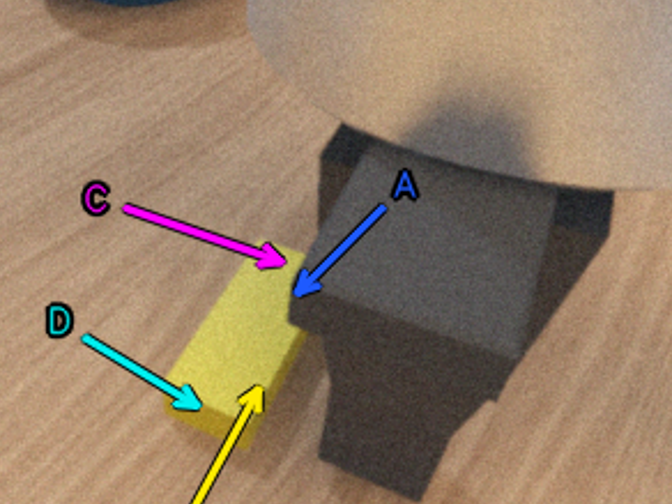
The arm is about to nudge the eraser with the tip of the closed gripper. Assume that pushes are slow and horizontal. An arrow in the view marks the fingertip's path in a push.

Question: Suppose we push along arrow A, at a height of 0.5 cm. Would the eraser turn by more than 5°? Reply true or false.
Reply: false
